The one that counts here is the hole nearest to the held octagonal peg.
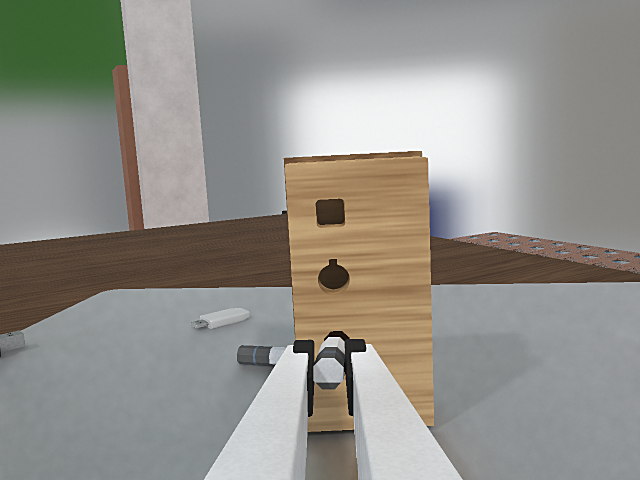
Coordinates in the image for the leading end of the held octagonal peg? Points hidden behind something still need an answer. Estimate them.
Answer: (334, 349)

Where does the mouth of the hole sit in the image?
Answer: (337, 343)

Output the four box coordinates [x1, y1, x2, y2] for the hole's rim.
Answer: [323, 330, 350, 356]

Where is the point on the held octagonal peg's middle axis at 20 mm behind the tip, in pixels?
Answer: (330, 362)

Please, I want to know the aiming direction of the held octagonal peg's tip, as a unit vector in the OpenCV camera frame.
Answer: [0.07, 0.01, 1.00]

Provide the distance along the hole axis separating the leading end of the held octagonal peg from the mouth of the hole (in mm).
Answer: 5.5

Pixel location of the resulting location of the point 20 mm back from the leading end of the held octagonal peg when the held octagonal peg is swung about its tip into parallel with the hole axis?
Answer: (335, 374)

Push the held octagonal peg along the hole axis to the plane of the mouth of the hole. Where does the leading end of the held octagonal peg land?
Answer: (334, 343)

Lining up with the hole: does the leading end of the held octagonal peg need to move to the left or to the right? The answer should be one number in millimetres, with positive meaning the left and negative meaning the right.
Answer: -1.0

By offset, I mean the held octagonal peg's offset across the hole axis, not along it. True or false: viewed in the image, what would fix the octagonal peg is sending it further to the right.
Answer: True

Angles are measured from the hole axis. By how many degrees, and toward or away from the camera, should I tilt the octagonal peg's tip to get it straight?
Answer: 10 degrees, toward the camera.

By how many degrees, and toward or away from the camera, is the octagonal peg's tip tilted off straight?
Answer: 10 degrees, away from the camera.

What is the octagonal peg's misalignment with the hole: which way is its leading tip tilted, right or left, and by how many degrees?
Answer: Right, 3 degrees

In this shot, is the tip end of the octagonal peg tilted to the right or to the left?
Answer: It's tilted to the right.

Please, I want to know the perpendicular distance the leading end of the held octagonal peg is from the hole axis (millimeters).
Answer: 1.0
